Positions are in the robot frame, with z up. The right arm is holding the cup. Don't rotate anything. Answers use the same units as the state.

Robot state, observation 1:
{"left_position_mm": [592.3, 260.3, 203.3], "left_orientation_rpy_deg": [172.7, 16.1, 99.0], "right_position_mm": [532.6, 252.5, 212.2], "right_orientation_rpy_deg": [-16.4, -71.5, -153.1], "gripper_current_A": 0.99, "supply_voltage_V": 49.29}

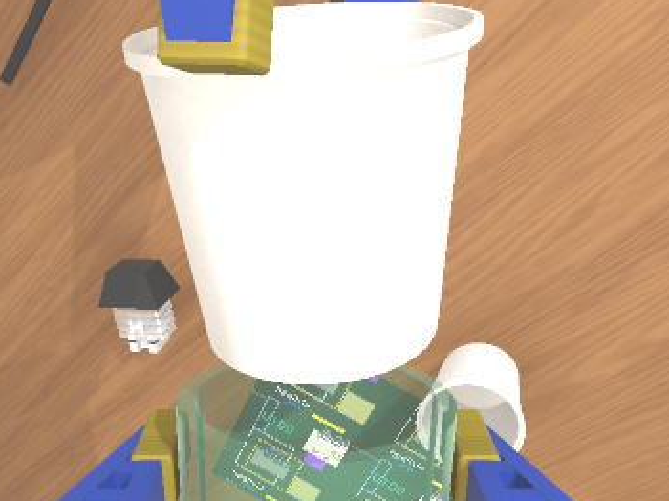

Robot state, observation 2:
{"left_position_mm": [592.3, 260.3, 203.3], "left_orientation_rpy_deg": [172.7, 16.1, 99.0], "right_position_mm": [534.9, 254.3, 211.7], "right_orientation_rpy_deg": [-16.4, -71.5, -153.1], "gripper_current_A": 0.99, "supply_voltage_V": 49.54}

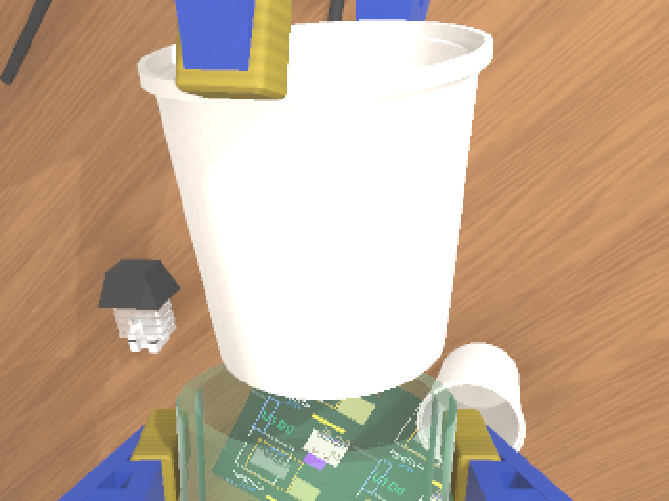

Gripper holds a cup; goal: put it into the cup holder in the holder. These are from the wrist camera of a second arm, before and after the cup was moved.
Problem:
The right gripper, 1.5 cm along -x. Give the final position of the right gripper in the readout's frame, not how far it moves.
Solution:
[519.9, 254.3, 211.7]

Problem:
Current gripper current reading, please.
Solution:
0.99 A
